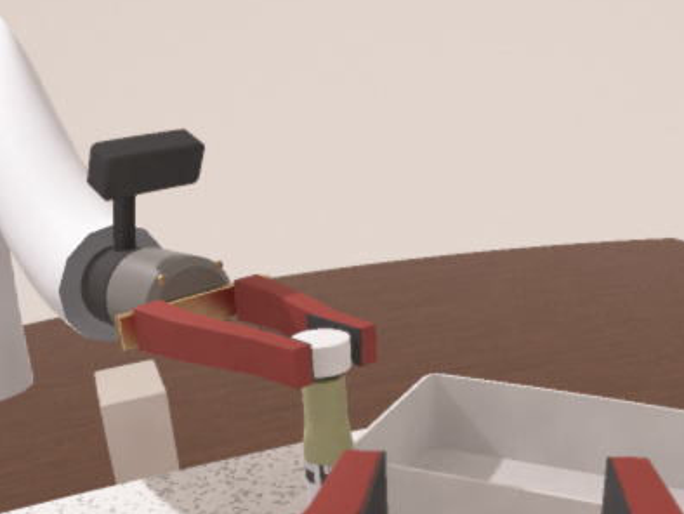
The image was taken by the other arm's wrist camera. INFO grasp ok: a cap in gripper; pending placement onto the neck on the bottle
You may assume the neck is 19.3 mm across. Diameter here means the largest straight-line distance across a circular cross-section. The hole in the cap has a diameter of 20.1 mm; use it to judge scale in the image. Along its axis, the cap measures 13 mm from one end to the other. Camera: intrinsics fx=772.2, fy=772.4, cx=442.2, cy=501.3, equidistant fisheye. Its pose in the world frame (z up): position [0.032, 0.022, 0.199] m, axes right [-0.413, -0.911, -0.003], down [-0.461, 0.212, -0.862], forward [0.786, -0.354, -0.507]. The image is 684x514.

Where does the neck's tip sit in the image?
(323, 374)
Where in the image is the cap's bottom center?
(321, 366)
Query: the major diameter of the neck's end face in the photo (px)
44 px
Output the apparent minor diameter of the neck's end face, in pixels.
15 px
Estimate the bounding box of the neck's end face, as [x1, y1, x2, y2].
[301, 367, 344, 382]
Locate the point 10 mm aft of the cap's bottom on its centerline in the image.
(319, 344)
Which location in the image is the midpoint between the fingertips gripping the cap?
(337, 355)
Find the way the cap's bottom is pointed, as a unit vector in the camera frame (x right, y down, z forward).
[0.00, 0.86, 0.51]
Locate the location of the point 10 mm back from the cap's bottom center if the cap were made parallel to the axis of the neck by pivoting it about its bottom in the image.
(319, 344)
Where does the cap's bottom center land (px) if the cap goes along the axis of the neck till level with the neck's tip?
(322, 378)
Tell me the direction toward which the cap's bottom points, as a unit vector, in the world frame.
[0.00, 0.00, -1.00]
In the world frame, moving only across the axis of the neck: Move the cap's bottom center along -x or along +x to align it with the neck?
+x
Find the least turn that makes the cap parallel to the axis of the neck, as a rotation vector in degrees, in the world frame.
[0, 0, 0]
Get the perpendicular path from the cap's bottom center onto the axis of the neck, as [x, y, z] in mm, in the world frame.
[4.1, -1.6, 0.0]
